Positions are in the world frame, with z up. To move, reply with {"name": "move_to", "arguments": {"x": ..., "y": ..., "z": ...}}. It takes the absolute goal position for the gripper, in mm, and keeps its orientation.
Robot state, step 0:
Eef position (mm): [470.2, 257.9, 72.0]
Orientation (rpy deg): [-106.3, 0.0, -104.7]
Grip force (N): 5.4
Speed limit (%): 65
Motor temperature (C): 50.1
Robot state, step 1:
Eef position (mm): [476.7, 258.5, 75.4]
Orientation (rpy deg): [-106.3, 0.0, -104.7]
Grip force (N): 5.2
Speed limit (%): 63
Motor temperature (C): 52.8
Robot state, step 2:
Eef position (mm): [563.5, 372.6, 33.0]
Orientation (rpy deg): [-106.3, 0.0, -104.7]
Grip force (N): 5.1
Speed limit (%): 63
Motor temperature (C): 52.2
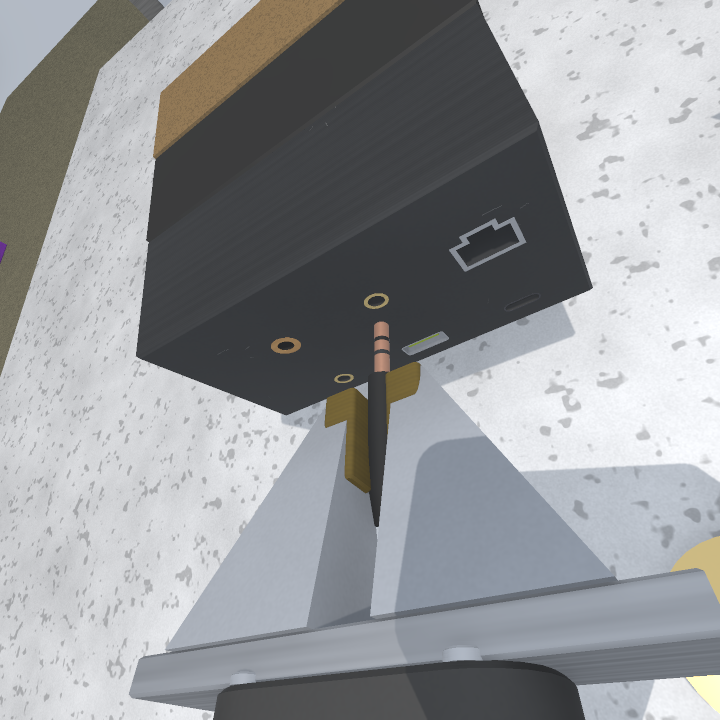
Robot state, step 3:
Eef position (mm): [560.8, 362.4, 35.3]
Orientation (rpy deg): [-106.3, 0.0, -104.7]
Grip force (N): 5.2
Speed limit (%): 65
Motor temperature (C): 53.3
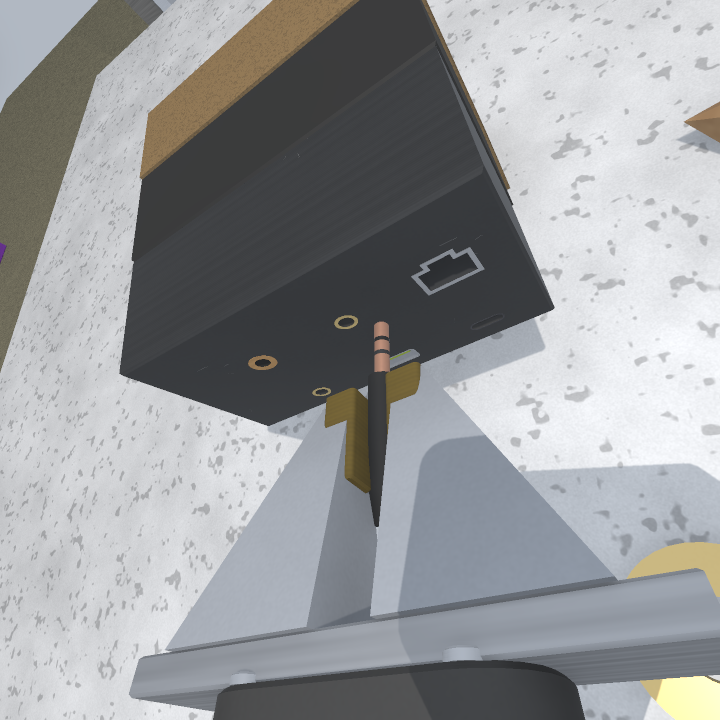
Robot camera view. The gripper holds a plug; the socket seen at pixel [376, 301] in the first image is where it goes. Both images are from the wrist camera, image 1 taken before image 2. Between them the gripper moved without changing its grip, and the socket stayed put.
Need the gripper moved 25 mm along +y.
{"name": "move_to", "arguments": {"x": 560.8, "y": 387.4, "z": 35.3}}
